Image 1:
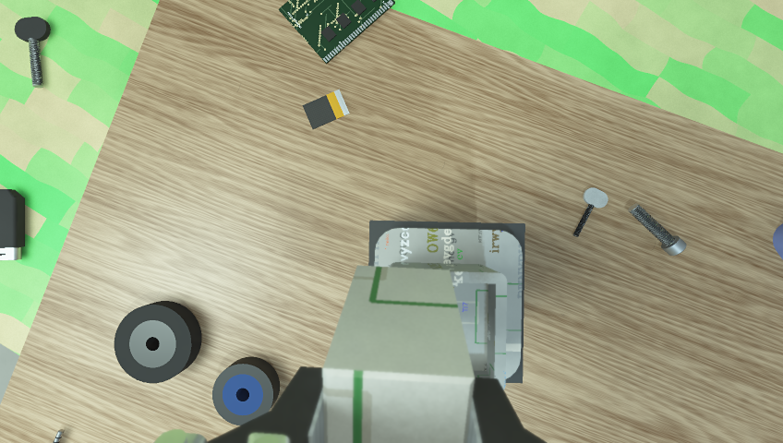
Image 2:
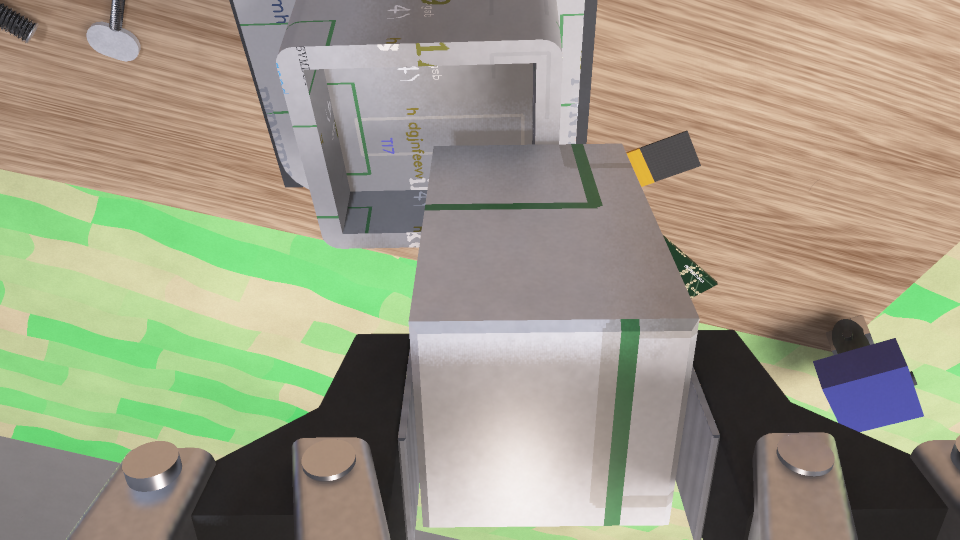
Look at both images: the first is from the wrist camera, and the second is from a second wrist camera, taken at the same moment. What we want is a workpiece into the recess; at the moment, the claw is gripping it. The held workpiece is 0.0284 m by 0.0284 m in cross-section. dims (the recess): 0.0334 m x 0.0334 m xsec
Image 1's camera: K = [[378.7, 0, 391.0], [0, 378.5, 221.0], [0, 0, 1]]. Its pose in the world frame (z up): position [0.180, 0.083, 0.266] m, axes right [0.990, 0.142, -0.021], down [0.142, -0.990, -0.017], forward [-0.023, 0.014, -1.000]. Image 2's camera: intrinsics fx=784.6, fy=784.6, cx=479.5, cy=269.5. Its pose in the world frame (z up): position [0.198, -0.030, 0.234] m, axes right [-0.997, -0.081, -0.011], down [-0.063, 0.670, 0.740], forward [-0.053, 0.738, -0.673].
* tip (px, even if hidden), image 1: [401, 307]
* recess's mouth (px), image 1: [445, 332]
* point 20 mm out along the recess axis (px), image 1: [454, 351]
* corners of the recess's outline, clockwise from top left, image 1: [397, 281], [496, 283], [494, 383], [394, 380]
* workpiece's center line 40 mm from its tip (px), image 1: [396, 399]
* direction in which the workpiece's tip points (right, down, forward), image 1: [0.05, -0.29, 0.95]
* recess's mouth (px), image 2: [429, 157]
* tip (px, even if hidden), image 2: [526, 226]
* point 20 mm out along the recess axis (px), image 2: [421, 248]
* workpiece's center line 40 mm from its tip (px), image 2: [543, 379]
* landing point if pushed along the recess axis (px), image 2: [524, 198]
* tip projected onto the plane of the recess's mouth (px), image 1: [401, 303]
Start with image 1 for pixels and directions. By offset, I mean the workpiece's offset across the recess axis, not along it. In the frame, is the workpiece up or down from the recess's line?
It's up from the line in the frame.
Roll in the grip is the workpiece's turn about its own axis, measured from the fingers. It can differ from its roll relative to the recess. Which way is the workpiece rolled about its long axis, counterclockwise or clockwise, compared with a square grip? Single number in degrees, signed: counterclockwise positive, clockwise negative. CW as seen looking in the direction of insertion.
0
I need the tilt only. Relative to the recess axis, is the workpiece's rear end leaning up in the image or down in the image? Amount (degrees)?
down, 18 degrees
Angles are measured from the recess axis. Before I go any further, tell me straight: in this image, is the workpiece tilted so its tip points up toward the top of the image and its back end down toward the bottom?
Yes
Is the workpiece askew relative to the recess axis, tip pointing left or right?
right
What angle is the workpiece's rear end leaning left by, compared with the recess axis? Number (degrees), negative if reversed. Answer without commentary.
2
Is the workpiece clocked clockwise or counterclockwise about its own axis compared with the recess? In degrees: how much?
clockwise, 1 degree
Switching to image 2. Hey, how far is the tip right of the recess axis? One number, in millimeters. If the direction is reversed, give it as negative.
15.6
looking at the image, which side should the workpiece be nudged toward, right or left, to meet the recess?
left
